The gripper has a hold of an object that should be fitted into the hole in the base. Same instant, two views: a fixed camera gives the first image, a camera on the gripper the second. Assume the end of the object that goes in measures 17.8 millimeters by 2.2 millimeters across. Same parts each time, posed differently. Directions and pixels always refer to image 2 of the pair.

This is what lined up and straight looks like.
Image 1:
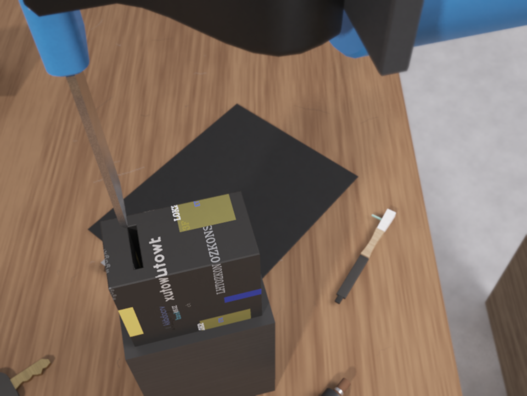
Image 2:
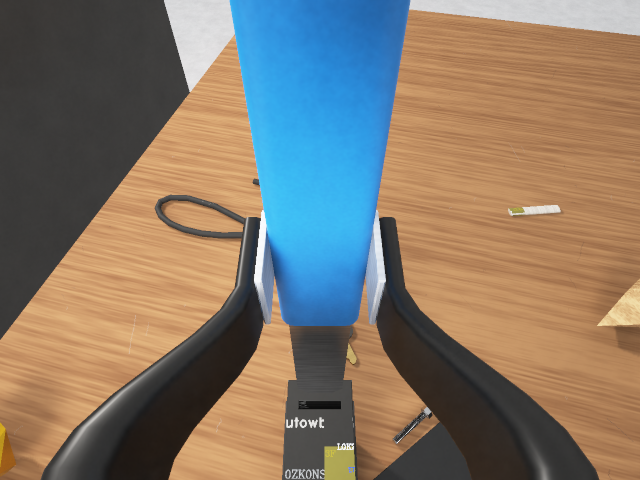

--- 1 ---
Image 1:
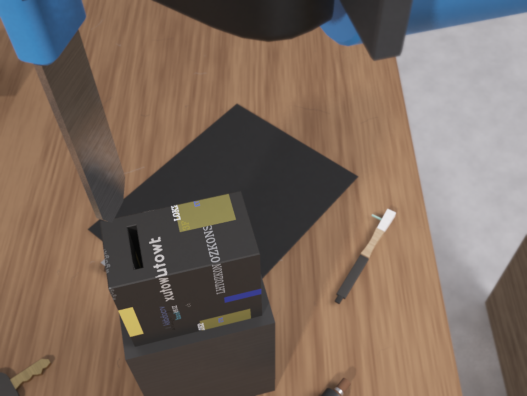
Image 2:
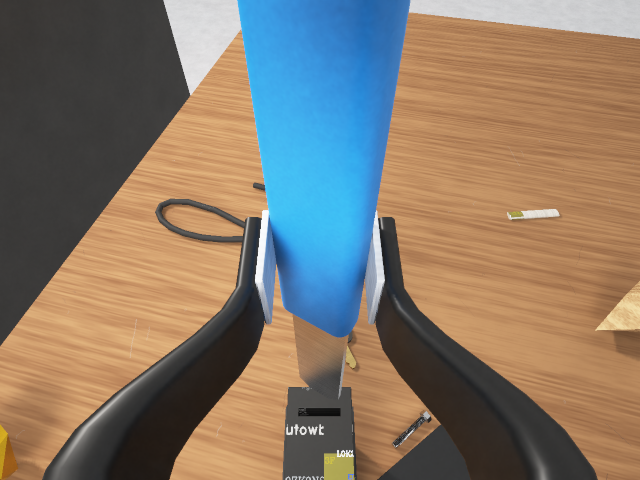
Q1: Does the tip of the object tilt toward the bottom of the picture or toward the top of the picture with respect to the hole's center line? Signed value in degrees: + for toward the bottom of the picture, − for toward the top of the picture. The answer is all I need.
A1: 0
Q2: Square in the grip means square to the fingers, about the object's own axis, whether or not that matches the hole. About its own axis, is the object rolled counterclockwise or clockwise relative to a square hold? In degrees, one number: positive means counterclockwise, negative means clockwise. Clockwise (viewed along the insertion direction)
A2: -31
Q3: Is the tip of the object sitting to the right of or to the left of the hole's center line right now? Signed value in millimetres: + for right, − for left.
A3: 0
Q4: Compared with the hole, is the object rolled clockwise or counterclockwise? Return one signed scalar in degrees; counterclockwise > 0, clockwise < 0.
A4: -31
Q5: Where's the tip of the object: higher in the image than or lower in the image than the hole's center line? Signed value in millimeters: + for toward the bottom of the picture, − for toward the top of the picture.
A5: -2
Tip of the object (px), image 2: (319,391)
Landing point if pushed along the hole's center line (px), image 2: (319,407)

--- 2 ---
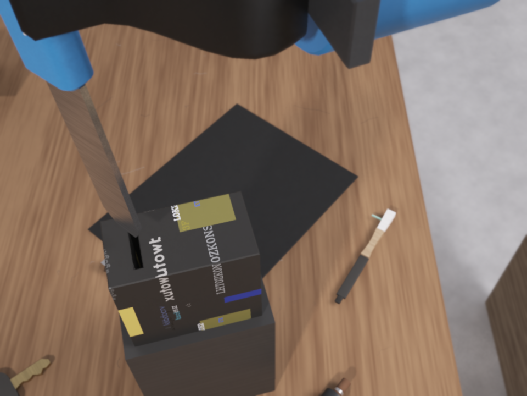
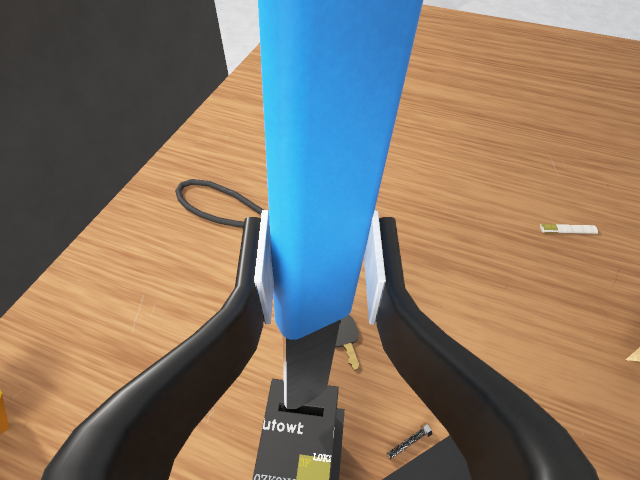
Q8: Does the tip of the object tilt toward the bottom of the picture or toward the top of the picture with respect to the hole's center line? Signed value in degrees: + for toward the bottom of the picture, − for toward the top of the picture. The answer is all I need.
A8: +2
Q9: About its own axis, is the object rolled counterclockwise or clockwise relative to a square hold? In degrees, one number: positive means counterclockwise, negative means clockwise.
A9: +29
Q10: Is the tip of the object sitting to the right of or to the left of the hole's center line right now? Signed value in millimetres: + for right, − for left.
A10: +2
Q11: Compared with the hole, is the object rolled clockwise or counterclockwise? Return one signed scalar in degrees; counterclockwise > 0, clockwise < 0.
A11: +35
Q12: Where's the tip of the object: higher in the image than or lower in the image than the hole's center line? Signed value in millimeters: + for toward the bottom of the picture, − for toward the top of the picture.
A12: 0
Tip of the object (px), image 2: (305,402)
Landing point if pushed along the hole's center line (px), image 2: (305,408)

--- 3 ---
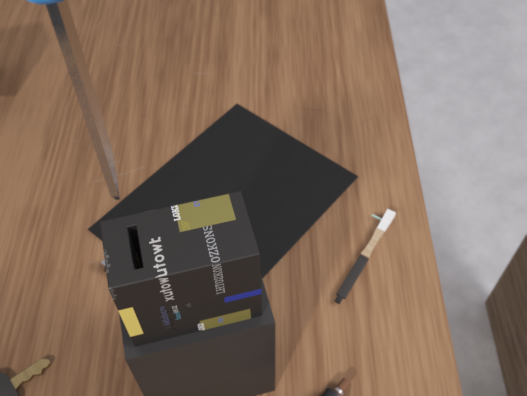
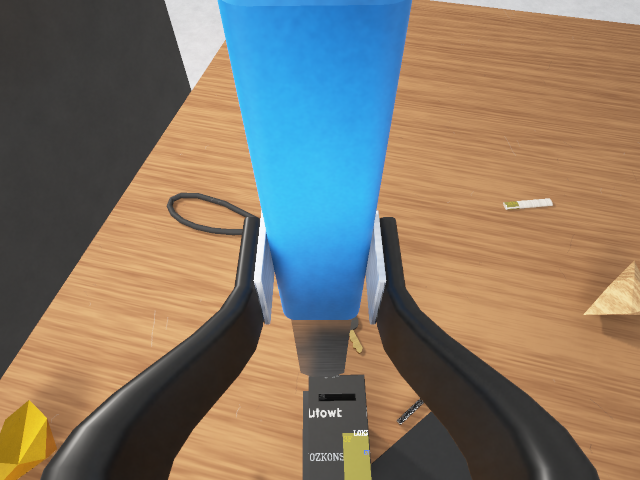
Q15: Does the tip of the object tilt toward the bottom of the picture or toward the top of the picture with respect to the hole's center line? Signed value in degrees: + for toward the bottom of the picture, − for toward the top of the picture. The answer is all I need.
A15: -1
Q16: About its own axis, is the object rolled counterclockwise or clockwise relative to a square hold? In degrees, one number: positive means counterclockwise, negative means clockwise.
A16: 0
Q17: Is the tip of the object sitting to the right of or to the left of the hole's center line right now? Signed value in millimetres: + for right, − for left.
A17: -8
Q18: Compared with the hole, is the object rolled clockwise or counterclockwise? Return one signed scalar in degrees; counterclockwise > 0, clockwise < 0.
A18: -1
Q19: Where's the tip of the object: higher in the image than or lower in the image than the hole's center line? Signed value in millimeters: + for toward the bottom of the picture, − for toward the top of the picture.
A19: +2
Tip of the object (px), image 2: (322,375)
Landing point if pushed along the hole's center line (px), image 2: (321,400)
